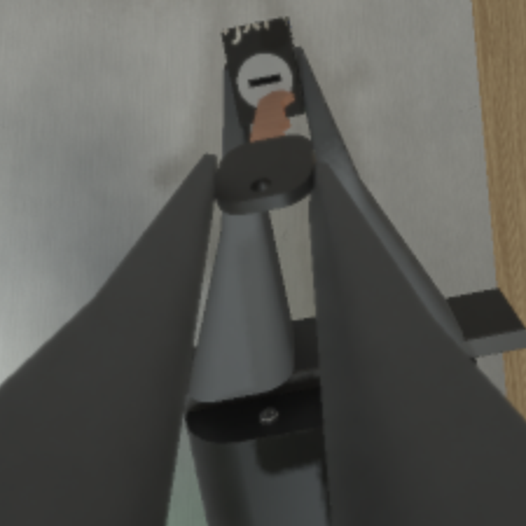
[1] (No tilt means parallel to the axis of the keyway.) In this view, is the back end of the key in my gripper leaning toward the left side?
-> Yes
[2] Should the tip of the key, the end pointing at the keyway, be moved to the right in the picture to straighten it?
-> No
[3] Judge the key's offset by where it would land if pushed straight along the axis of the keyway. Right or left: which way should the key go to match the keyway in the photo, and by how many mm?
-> Left, 4 mm
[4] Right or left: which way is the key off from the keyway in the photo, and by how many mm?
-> Right, 4 mm
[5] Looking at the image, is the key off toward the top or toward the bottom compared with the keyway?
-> It's off toward the bottom of the image.
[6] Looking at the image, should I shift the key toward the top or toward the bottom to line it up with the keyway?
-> Shift it toward the top of the image.
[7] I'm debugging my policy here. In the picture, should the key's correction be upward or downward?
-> Upward
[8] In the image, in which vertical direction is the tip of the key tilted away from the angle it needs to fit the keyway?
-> Up
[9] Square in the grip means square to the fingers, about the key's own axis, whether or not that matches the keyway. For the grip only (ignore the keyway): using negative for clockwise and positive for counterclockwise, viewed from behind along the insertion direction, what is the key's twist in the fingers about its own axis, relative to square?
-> 20°
